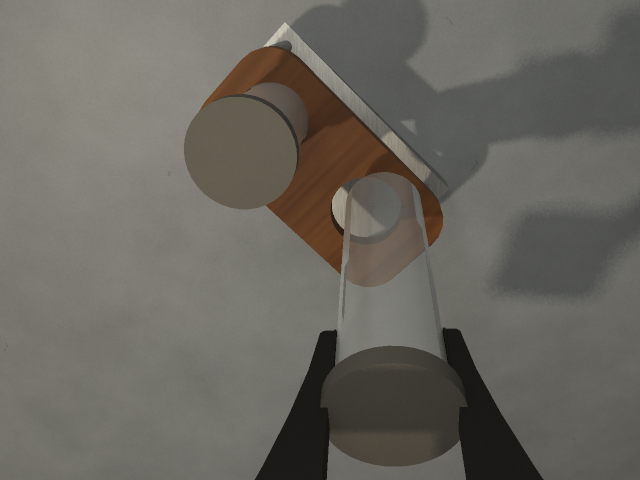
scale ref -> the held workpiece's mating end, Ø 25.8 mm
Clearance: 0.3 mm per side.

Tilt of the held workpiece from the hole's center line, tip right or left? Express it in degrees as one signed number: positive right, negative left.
-1
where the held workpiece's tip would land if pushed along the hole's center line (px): (382, 194)
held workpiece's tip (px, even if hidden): (383, 205)
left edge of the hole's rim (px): (330, 211)
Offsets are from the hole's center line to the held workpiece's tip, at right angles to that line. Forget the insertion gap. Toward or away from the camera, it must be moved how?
Away from the camera
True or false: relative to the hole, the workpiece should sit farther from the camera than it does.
True
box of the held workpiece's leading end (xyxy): [349, 174, 417, 233]
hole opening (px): (365, 211)
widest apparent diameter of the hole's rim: 71 px
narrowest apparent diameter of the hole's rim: 67 px
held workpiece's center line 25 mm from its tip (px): (385, 243)
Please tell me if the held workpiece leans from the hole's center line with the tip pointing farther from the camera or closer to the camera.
closer
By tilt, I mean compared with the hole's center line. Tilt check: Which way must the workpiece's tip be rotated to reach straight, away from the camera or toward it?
The tip must be rotated 10° away from the camera.
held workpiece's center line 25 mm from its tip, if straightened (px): (384, 230)
